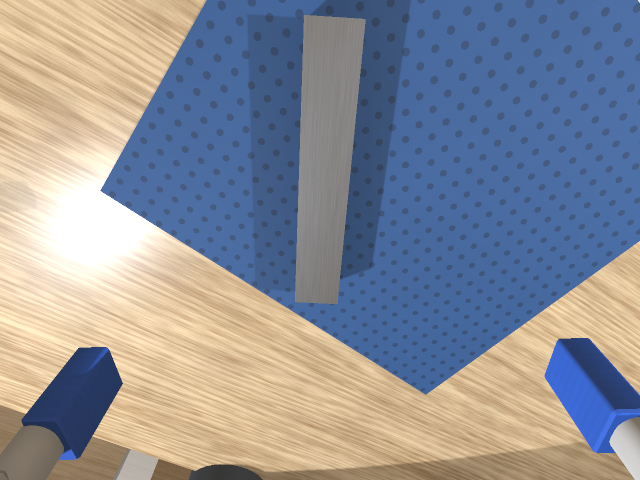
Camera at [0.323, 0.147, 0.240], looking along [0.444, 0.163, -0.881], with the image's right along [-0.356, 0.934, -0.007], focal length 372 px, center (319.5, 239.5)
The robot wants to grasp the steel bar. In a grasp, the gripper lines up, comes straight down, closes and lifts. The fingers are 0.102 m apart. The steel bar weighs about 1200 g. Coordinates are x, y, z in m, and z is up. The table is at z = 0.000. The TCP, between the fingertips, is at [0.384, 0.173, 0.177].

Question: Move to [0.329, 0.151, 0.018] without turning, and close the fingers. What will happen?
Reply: It swings in the fingers, since they grip too far from its center of mass.

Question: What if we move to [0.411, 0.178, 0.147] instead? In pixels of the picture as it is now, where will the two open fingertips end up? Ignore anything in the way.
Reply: [166, 355] and [467, 349]

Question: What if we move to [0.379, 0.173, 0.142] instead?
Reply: [172, 269] and [499, 261]

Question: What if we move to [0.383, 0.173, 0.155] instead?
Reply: [154, 304] and [511, 297]

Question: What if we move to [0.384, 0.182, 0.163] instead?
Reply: [173, 336] and [550, 329]

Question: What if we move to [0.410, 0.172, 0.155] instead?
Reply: [139, 365] and [459, 359]

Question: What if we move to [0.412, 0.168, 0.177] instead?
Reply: [88, 430] and [469, 424]

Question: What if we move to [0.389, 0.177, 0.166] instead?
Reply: [150, 349] and [529, 342]
